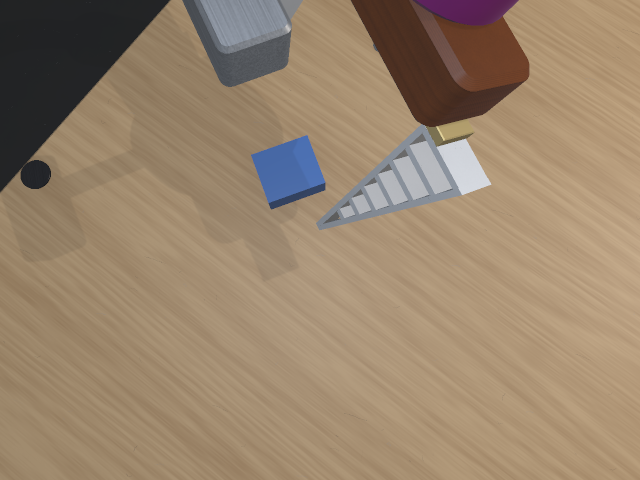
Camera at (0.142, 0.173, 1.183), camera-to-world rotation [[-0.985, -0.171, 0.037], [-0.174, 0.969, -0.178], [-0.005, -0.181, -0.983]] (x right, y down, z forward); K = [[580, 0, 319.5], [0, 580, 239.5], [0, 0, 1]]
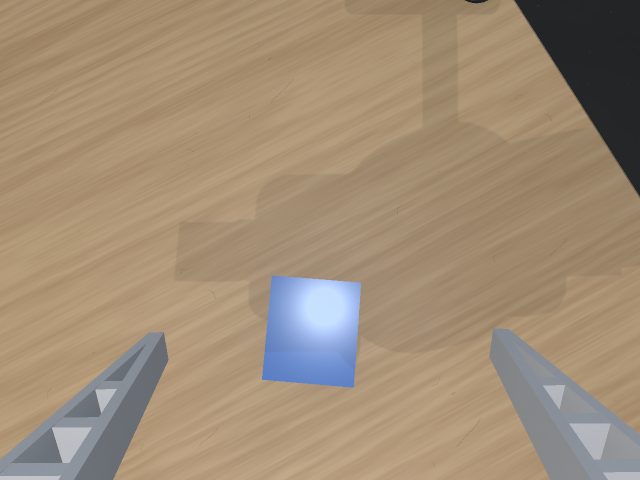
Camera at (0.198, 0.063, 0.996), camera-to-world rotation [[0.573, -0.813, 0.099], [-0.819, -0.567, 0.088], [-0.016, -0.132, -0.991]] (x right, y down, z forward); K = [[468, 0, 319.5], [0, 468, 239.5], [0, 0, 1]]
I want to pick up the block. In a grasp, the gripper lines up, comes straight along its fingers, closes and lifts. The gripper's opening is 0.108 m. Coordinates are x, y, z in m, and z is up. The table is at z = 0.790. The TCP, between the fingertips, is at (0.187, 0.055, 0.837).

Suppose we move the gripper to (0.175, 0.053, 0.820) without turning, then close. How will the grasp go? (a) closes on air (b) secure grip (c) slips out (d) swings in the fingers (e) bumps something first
a
